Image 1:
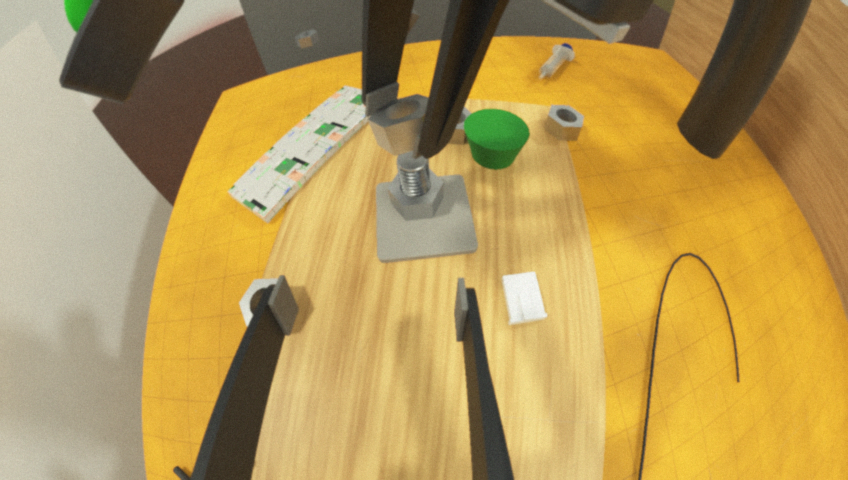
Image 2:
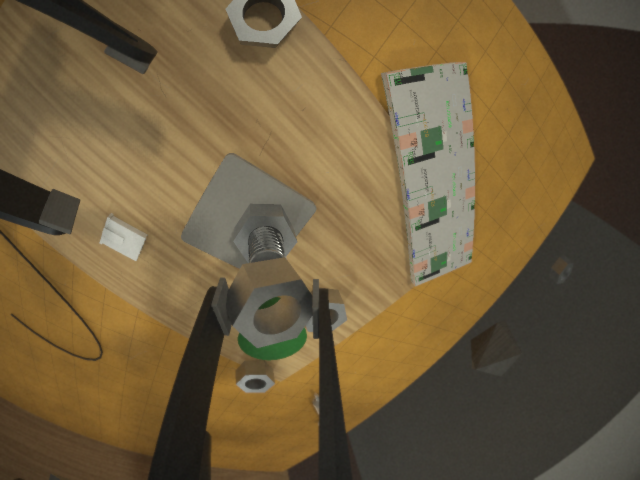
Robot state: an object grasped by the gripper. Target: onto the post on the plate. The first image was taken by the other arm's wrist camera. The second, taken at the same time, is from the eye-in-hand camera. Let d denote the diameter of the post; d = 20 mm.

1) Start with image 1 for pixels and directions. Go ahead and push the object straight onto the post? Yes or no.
No. Swing the object's back end 10 degrees to the right and 12 degrees toward the viewer, pivoting on its leading end. Move the object 3 mm away from the viewer. Then slide it straight on.
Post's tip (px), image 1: x=412, y=158
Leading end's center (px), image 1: x=410, y=136
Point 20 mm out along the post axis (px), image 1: x=409, y=132
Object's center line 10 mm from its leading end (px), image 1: x=405, y=120
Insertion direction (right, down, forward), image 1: [0.06, 0.52, 0.85]
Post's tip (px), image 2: x=268, y=266
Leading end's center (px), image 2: x=264, y=291
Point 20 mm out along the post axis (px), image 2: x=271, y=293
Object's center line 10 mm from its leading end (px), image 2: x=271, y=305
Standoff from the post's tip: 20 mm
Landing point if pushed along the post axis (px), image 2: x=261, y=264
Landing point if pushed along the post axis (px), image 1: x=413, y=162
